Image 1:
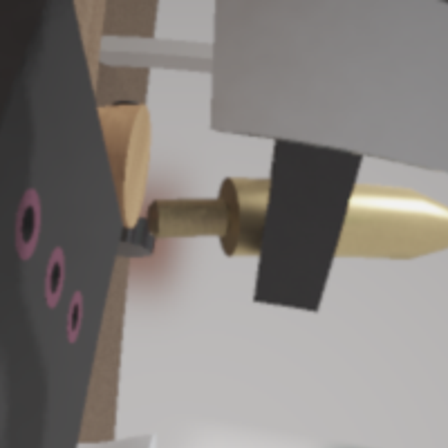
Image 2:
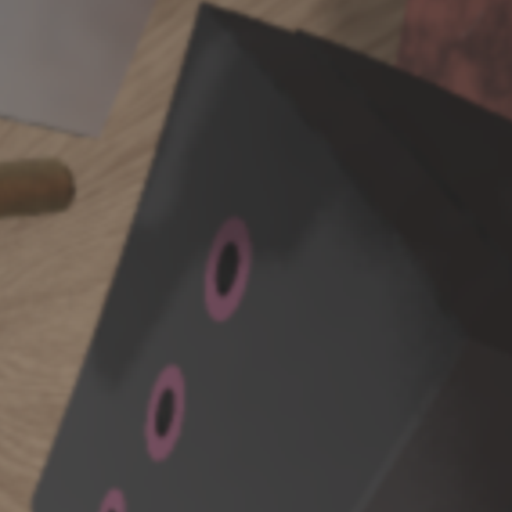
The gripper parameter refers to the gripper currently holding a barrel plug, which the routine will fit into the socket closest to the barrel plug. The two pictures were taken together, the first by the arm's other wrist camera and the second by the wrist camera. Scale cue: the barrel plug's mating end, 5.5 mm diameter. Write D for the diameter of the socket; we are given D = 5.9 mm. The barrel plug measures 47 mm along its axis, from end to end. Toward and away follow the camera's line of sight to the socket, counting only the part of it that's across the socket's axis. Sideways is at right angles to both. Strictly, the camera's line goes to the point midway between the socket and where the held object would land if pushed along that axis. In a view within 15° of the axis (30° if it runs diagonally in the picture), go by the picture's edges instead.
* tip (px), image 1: (149, 219)
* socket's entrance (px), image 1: (28, 224)
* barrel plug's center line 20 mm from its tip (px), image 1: (288, 217)
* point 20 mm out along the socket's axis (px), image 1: (162, 236)
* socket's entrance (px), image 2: (227, 269)
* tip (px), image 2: (66, 184)
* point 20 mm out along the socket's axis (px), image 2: (39, 221)
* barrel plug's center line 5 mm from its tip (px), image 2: (17, 188)
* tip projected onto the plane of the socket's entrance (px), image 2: (242, 230)
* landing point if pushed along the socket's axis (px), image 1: (20, 209)

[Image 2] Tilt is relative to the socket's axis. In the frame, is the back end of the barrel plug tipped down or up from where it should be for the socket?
down

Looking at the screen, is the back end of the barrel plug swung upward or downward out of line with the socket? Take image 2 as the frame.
downward

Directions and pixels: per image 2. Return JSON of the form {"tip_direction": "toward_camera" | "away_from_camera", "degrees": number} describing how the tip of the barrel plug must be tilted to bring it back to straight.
{"tip_direction": "toward_camera", "degrees": 11.1}

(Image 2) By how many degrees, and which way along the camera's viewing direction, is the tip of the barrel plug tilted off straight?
11.1° away from the camera

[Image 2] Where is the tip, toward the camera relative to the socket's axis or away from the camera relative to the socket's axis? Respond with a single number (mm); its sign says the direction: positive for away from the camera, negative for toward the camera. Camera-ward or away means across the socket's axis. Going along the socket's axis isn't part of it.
-1.9

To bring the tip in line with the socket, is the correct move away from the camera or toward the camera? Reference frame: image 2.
away

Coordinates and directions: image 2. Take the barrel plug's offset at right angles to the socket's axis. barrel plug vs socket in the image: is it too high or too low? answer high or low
high

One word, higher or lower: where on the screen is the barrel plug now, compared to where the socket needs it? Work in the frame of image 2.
higher

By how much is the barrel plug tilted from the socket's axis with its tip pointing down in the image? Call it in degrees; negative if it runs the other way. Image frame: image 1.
9.3

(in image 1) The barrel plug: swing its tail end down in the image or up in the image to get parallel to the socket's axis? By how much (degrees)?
9.3° down
